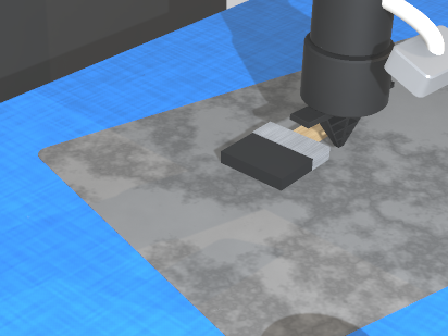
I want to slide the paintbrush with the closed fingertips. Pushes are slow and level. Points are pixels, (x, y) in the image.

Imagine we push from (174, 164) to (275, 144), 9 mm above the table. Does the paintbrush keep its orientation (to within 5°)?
Yes.
